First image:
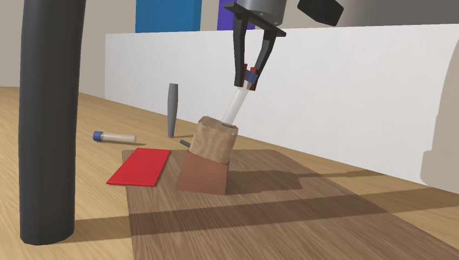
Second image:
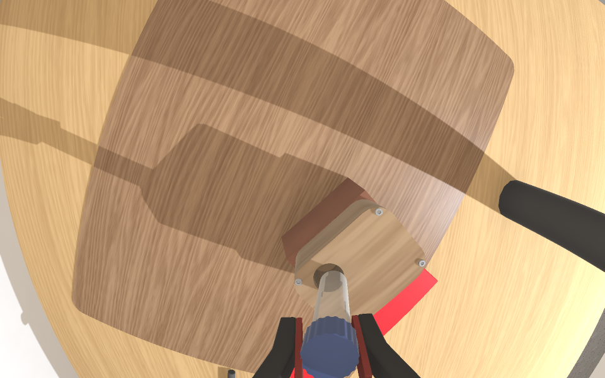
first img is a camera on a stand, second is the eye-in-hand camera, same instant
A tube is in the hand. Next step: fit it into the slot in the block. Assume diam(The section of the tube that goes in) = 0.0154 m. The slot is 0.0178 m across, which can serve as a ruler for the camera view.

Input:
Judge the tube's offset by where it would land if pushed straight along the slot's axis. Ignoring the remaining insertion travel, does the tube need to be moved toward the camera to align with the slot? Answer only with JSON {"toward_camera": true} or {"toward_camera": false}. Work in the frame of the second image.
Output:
{"toward_camera": true}
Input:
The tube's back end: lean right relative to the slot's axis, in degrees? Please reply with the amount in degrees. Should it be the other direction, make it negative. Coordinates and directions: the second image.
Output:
-5
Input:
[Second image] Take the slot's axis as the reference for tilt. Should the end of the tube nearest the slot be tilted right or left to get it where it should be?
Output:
left
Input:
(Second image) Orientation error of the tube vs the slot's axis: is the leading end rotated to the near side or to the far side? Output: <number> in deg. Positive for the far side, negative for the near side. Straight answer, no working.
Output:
+5
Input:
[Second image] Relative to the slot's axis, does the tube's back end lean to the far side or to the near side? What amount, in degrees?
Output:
near side, 5°
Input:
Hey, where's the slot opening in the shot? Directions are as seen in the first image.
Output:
x=227, y=125
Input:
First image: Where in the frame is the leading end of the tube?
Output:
x=225, y=124
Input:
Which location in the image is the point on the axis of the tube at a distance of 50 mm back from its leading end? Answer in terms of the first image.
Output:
x=241, y=91
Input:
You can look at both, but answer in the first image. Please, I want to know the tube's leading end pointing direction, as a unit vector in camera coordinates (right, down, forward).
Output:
[-0.44, 0.88, 0.16]
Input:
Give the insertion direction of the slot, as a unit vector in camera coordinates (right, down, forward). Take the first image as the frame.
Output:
[-0.33, 0.92, 0.20]
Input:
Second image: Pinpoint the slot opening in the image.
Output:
x=328, y=278
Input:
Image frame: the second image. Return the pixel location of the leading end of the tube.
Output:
x=333, y=282
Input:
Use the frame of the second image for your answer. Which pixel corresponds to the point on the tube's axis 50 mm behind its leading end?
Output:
x=331, y=320
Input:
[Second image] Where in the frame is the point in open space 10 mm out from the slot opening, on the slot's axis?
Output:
x=330, y=284
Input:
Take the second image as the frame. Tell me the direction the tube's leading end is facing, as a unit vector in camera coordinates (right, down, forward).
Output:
[0.11, -0.01, 0.99]
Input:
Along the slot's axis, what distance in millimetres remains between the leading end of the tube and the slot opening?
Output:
1.0 mm
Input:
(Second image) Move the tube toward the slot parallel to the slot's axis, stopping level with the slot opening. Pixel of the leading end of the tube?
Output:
x=333, y=282
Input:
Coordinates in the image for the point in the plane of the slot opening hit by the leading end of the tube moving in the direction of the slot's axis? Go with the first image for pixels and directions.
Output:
x=225, y=125
